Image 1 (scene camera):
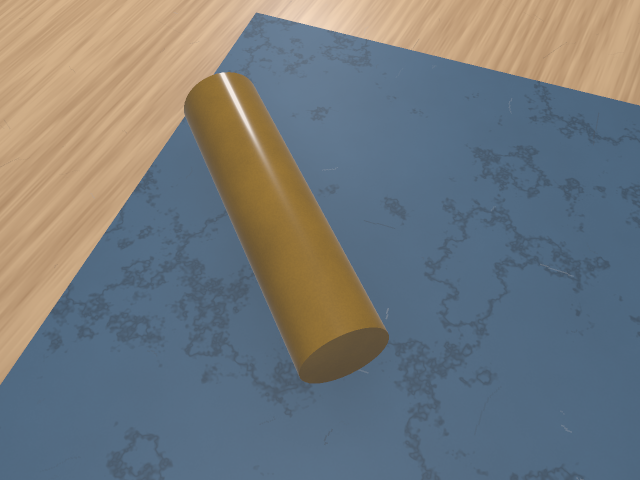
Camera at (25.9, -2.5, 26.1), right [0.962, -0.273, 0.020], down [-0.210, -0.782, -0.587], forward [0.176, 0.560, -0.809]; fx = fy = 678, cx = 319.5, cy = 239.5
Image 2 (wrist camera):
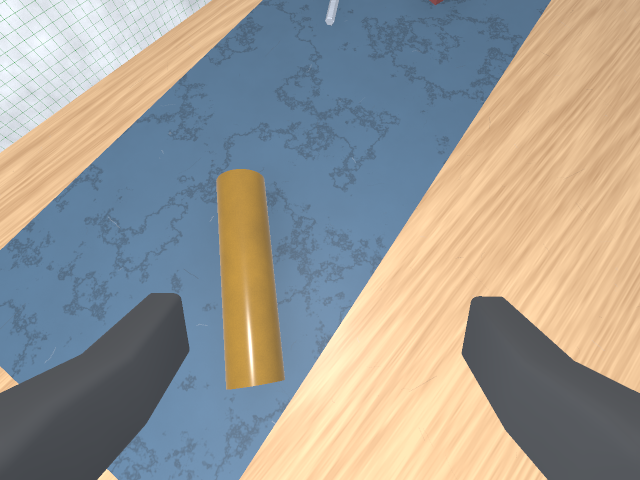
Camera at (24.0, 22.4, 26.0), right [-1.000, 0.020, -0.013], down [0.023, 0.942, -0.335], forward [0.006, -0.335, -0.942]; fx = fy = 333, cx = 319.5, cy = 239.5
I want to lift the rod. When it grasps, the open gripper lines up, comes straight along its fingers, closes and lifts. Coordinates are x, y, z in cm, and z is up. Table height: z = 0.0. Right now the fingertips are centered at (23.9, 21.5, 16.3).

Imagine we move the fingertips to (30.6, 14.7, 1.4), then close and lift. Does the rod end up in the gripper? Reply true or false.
true

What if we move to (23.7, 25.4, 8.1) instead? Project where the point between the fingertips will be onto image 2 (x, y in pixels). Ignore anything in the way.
(331, 426)

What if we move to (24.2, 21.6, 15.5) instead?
(315, 332)
